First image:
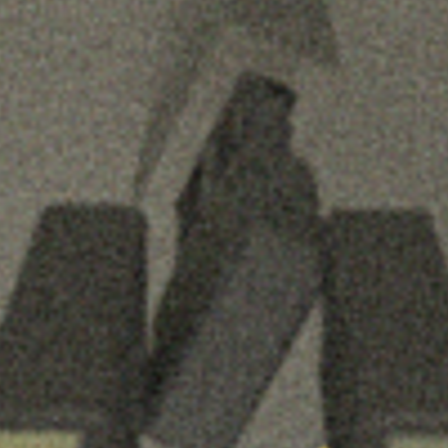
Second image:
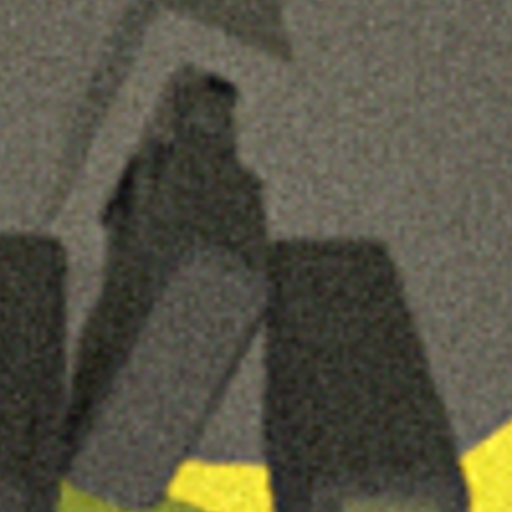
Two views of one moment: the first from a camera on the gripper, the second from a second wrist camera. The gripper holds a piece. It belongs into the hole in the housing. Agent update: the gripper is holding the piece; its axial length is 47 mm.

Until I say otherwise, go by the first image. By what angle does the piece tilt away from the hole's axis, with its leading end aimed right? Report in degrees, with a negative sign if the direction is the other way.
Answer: 0
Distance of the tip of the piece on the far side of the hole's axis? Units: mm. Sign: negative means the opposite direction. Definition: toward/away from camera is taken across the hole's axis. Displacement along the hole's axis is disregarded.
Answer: -0.5
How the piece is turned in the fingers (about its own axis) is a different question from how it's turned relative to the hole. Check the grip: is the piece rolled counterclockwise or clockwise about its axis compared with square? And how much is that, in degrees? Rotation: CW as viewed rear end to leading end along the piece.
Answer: Clockwise, 25°
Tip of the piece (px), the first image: (232, 150)
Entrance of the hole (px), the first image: (234, 153)
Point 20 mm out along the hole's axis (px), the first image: (234, 224)
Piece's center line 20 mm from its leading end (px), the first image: (233, 222)
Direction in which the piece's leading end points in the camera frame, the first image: [0.01, -0.26, 0.97]
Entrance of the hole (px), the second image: (168, 157)
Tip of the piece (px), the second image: (170, 161)
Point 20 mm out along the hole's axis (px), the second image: (167, 235)
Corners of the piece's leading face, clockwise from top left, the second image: (180, 78), (233, 102), (160, 241), (109, 218)
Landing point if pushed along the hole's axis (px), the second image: (170, 160)
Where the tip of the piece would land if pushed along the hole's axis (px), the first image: (232, 150)
